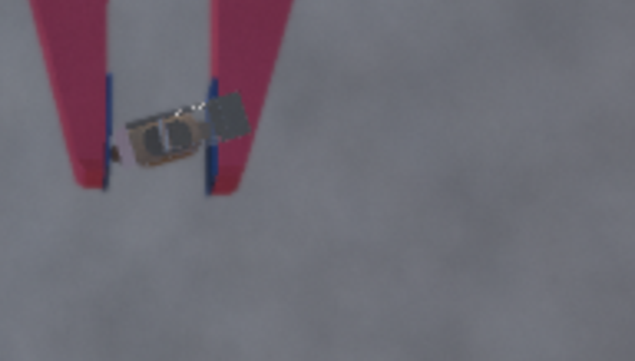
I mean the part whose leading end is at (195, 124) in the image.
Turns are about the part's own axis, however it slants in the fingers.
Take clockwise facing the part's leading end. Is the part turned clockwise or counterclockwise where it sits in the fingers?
counterclockwise
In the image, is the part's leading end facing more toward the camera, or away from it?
toward
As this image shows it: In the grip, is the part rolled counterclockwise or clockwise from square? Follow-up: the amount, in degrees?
18.6° counterclockwise
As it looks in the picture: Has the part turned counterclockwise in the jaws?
yes
